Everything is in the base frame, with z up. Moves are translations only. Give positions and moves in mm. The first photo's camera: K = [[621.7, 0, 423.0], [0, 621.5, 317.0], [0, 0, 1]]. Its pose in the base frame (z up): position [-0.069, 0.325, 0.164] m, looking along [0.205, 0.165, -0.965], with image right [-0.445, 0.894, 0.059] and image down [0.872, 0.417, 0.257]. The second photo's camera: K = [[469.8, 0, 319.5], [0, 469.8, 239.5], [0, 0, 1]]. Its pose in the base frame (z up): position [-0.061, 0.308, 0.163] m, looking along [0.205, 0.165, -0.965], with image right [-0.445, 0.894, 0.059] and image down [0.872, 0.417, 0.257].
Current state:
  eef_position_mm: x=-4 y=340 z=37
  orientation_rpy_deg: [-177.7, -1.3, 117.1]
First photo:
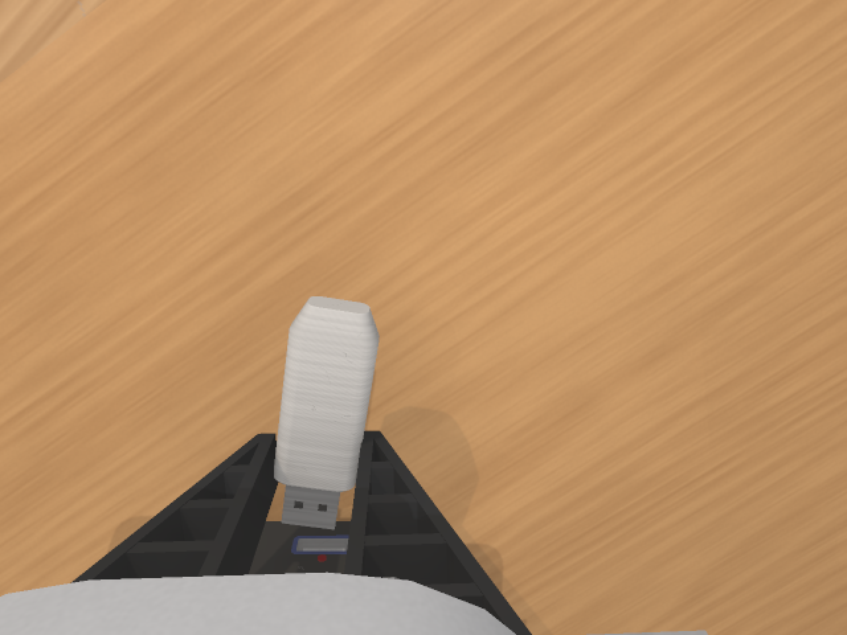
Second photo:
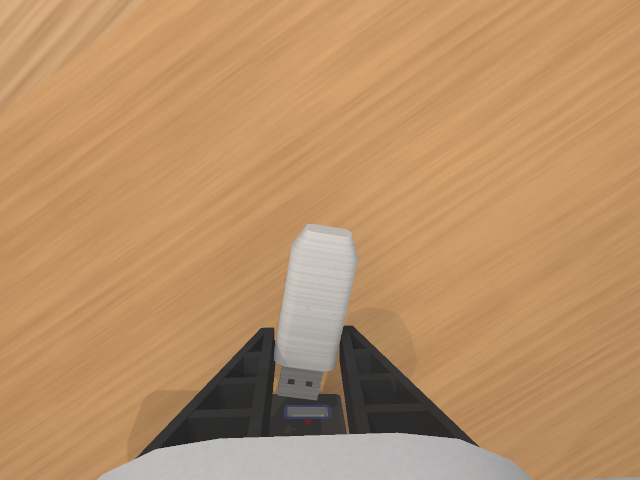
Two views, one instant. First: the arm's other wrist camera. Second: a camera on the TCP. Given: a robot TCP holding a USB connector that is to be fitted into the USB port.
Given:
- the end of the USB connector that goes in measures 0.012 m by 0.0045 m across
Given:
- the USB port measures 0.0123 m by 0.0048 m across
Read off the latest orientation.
[-177.7, -1.3, 117.1]
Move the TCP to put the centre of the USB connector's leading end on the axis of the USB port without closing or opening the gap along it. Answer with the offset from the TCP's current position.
x=-1 y=3 z=0
